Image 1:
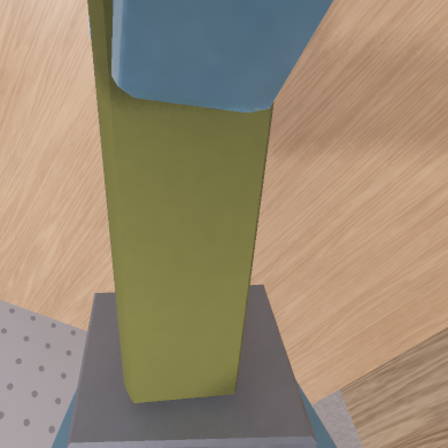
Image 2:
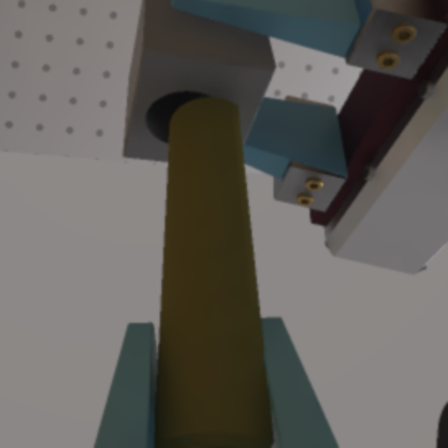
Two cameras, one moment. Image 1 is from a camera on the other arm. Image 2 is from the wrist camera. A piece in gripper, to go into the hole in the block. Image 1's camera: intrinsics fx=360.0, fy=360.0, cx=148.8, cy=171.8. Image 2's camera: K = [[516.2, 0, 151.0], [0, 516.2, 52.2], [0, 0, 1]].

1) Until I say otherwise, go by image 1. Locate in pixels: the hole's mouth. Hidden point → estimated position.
(175,342)
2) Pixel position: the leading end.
(179,370)
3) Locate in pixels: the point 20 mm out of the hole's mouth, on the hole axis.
(169,269)
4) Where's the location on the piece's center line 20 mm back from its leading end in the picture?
(180,289)
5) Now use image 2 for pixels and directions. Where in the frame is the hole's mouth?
(185,120)
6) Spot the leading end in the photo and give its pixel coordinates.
(209,124)
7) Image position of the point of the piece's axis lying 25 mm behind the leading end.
(212,204)
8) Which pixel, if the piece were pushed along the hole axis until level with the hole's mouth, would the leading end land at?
(209,122)
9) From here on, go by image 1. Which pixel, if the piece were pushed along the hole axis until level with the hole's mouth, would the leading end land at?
(179,373)
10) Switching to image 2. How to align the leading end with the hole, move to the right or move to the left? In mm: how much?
6.1 mm left
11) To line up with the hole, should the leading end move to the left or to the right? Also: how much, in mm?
6.1 mm left
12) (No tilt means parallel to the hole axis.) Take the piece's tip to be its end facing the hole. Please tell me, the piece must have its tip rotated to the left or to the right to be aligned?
To the left.
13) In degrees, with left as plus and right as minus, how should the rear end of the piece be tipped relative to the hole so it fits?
-2°
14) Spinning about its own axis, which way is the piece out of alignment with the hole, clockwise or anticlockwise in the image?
It's out anticlockwise.
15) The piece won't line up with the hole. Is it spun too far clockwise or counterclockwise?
It's spun 5° too far counterclockwise.
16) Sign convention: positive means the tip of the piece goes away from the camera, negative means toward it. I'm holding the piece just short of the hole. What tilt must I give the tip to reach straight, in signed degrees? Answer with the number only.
-4
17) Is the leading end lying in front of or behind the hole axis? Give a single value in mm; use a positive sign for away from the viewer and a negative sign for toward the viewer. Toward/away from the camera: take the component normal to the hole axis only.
1.2
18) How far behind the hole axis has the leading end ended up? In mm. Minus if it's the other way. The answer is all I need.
1.2
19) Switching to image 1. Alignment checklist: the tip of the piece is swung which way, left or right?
left
